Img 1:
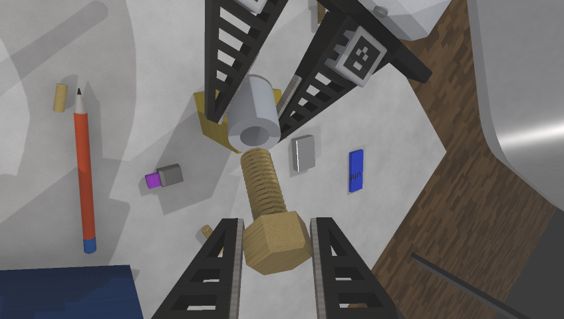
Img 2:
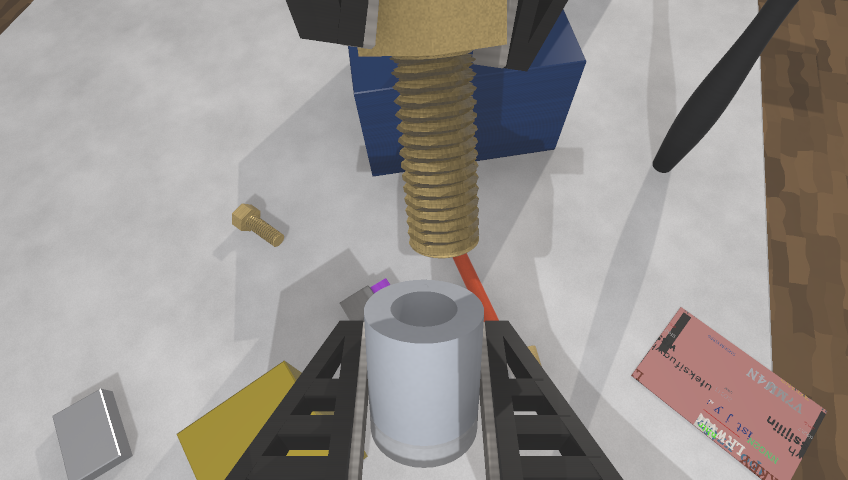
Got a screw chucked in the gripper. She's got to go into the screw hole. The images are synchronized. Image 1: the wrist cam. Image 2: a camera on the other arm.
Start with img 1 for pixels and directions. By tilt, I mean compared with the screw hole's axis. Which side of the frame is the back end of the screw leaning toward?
Right
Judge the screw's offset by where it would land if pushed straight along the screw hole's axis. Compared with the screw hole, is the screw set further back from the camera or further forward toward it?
Further forward
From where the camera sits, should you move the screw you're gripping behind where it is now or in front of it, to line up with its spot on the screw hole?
Behind
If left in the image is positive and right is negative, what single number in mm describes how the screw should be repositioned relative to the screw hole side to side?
-0.6 mm
